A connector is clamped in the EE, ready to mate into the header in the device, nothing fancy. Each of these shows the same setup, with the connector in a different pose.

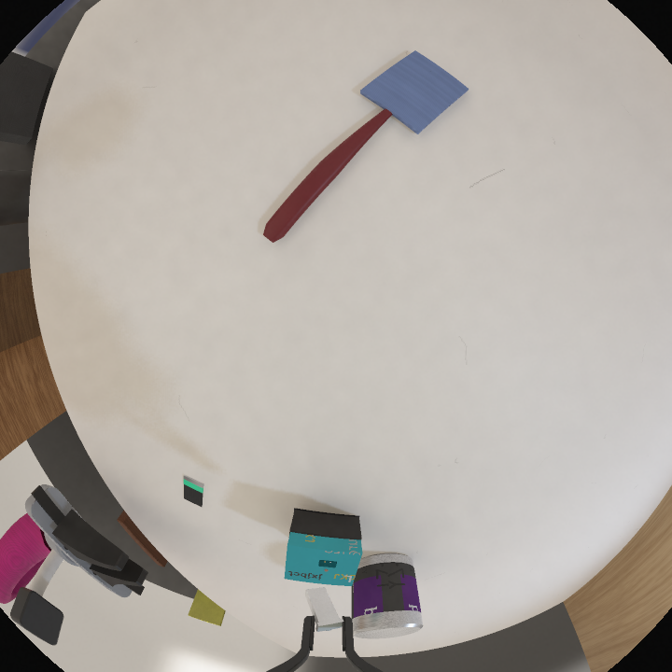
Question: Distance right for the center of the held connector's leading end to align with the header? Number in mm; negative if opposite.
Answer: 5.4
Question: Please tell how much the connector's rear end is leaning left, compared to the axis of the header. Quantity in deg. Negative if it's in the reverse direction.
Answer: -20
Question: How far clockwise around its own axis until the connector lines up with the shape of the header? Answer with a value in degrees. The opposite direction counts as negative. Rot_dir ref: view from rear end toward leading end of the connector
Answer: -1

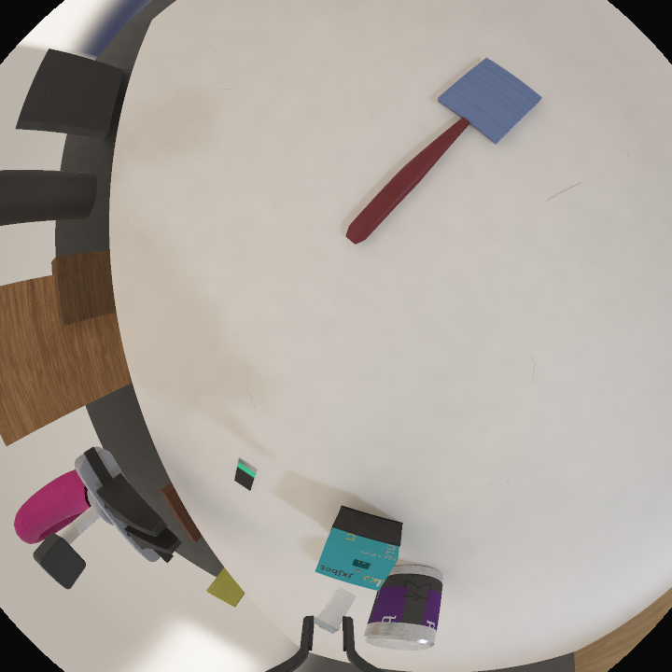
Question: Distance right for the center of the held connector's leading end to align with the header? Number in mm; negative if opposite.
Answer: 2.7
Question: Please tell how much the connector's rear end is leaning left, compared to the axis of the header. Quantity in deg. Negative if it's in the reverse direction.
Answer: 10
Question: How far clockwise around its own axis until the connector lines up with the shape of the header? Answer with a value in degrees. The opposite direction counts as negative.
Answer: -12

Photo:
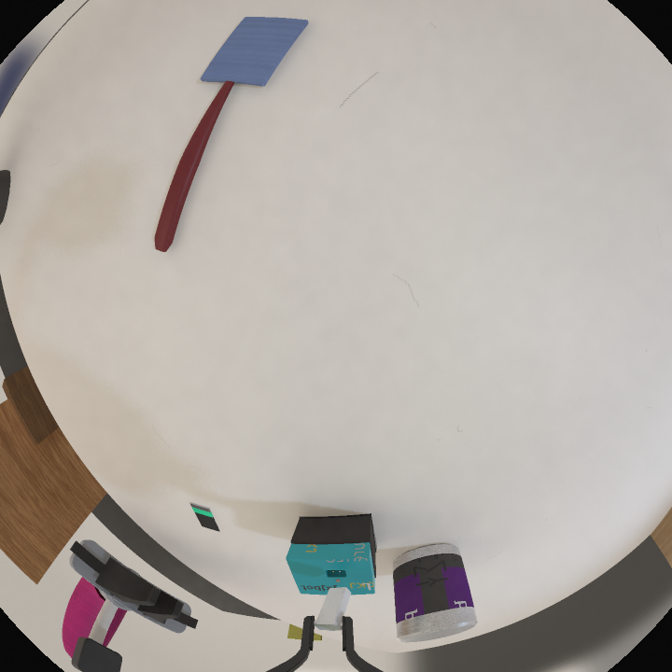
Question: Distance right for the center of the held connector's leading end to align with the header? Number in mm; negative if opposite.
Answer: -3.0
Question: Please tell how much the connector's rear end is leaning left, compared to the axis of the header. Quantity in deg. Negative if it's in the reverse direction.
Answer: 8
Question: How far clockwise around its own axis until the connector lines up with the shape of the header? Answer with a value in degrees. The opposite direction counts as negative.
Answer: 20
